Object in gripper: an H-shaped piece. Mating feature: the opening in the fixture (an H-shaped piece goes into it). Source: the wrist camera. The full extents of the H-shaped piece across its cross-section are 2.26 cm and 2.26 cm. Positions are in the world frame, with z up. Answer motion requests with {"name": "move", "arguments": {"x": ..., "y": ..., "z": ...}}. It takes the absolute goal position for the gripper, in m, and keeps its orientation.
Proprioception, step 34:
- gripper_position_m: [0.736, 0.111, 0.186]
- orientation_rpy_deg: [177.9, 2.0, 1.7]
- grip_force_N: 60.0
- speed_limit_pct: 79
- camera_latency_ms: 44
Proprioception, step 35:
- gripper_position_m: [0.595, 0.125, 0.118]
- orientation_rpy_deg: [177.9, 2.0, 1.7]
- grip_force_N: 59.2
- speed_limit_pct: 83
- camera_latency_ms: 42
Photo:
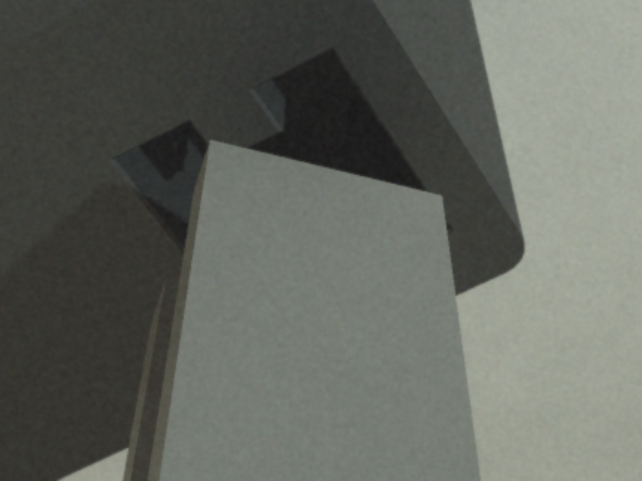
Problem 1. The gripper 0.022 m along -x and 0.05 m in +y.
{"name": "move", "arguments": {"x": 0.573, "y": 0.175, "z": 0.118}}
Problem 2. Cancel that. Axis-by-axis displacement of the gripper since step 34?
[-0.141, 0.014, -0.068]
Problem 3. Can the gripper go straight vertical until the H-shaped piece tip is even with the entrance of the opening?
{"name": "move", "arguments": {"x": 0.595, "y": 0.125, "z": 0.107}}
